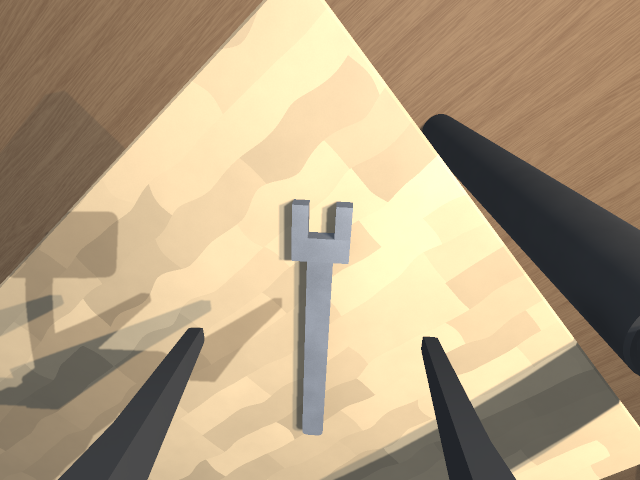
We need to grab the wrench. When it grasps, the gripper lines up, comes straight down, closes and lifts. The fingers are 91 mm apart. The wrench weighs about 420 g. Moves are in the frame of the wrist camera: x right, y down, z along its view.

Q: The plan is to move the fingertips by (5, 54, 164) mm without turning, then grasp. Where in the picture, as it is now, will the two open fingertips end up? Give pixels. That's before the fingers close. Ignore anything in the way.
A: (267, 351) and (375, 356)

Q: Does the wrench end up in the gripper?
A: Yes

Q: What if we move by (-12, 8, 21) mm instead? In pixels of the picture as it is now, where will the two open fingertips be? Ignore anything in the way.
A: (191, 340) and (383, 348)

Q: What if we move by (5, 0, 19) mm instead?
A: (226, 323) and (422, 331)

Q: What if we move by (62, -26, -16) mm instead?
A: (353, 276) and (599, 284)

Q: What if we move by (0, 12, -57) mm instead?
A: (143, 426) and (477, 443)
